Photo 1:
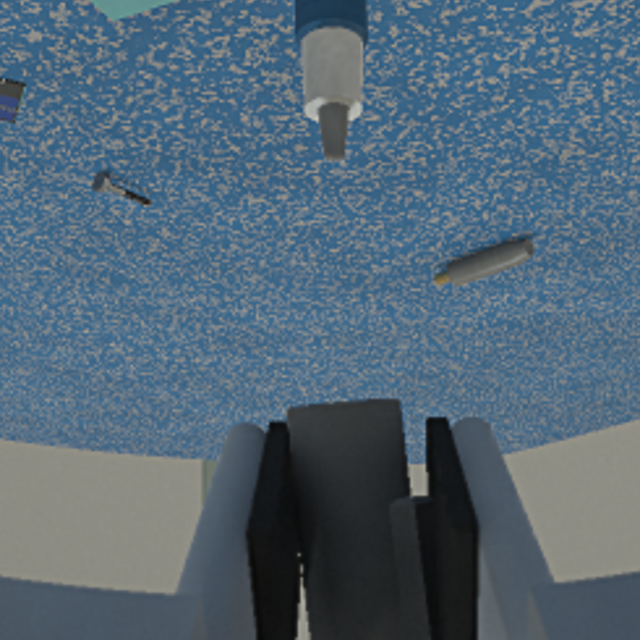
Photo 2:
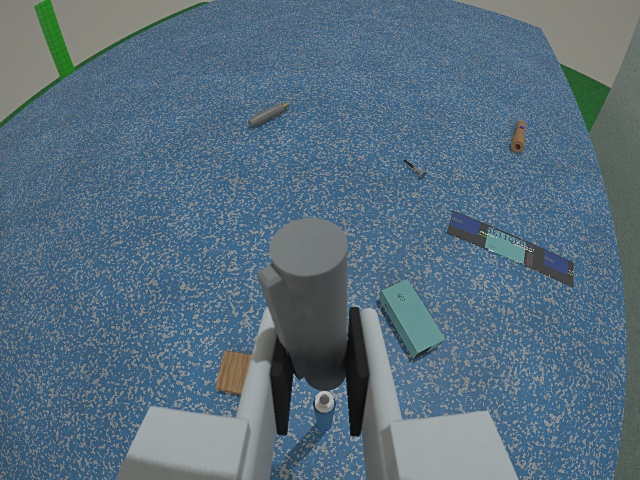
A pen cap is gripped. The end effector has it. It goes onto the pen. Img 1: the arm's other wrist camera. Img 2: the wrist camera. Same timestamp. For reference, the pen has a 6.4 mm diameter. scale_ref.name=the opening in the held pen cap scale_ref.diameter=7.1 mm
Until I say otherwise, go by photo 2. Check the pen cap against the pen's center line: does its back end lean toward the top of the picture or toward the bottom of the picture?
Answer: up

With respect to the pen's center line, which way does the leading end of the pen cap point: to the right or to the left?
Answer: right

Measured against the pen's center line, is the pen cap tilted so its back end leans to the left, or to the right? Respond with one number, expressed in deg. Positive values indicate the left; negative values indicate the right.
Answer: 3

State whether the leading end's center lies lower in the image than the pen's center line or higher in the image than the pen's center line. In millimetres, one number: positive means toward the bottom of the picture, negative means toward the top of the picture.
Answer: -2

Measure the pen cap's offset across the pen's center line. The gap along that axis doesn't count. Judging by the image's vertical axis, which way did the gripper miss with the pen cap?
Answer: Up
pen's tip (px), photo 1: [334, 157]
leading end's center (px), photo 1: [342, 403]
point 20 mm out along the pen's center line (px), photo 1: [341, 362]
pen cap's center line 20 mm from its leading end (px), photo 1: [367, 621]
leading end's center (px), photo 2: [325, 371]
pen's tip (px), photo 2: [324, 396]
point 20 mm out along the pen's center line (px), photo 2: [324, 382]
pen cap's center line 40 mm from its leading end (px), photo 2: [310, 264]
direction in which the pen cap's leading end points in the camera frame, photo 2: [0.06, 0.69, 0.72]
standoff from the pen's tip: 23 mm
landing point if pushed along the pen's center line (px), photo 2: [324, 390]
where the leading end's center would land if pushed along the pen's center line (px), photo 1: [334, 166]
